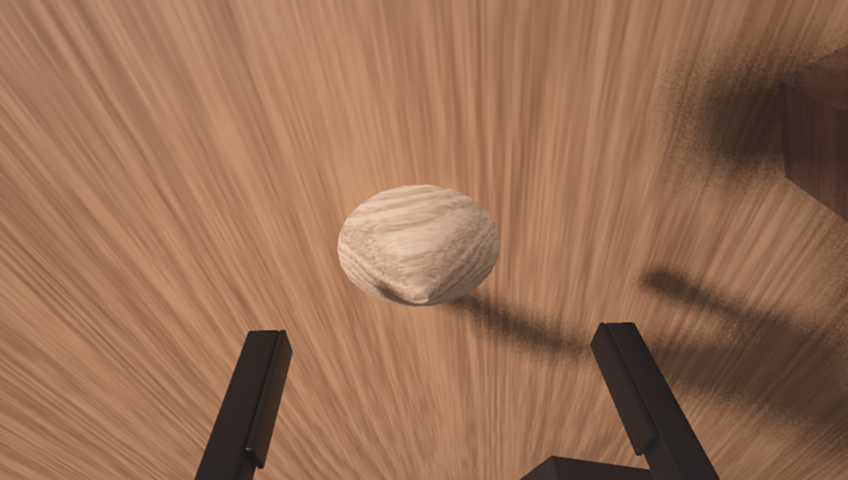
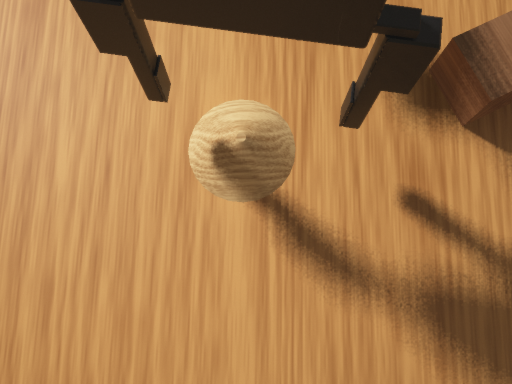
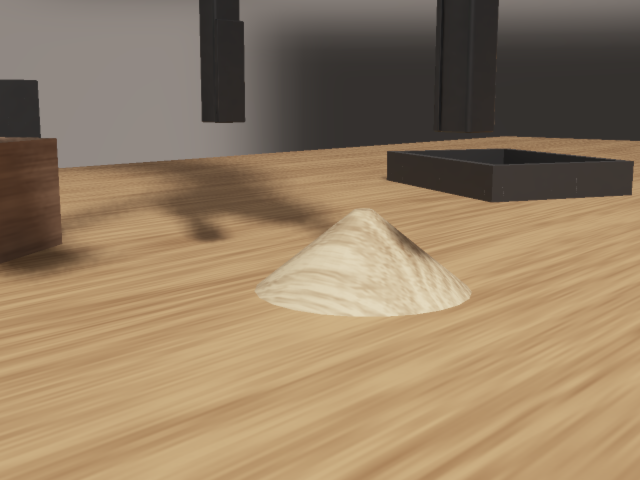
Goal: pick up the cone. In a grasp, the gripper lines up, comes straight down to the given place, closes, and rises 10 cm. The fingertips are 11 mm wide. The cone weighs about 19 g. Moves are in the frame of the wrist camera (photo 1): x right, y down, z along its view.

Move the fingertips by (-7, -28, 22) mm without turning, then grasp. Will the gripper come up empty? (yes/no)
yes

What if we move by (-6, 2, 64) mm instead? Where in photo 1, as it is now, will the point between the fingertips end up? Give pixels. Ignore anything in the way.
(425, 308)

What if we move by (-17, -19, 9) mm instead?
(389, 271)
